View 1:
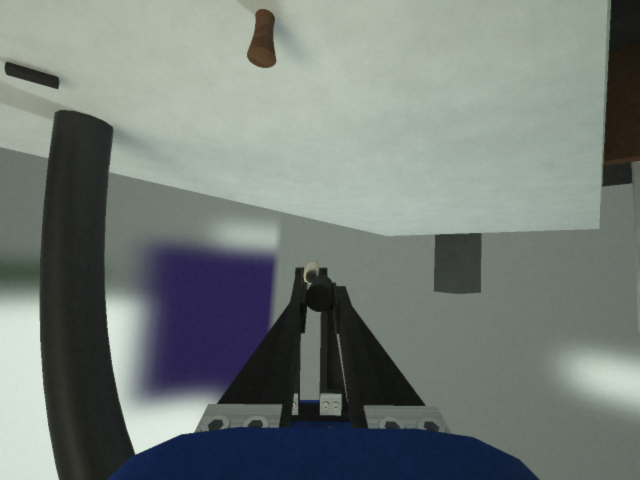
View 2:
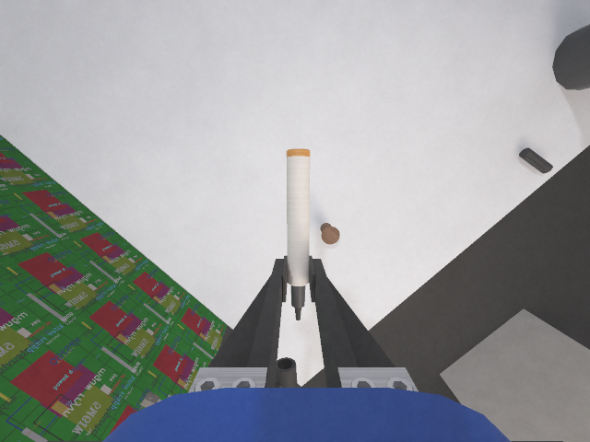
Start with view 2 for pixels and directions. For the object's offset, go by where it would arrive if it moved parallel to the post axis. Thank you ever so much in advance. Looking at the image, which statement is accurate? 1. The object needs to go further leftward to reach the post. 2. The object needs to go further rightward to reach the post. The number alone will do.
2
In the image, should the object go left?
No
